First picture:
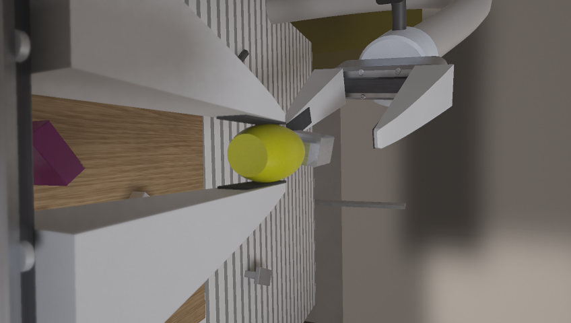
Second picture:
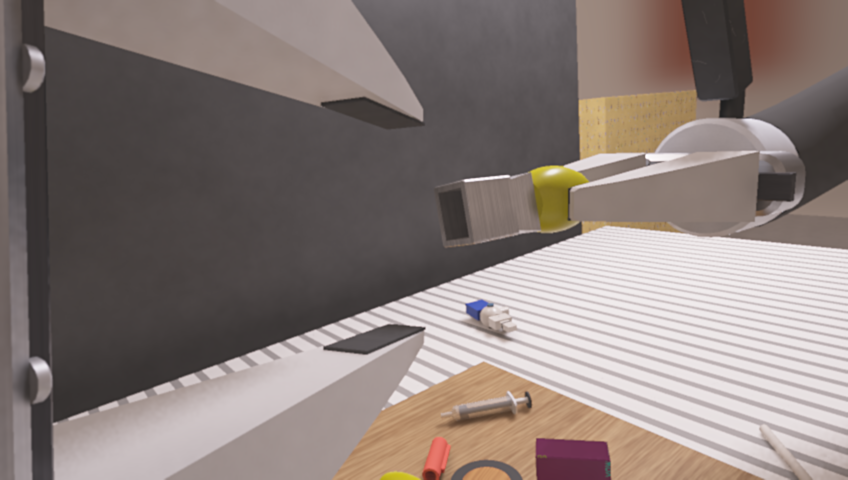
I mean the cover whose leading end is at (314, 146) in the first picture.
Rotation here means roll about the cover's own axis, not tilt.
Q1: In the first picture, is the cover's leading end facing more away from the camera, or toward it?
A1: Away
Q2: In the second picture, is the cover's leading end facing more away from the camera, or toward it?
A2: Toward
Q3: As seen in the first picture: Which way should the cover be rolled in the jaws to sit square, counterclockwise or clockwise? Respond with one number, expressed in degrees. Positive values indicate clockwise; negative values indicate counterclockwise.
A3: -11
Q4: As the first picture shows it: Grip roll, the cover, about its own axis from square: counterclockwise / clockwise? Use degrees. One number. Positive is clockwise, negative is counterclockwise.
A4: 11
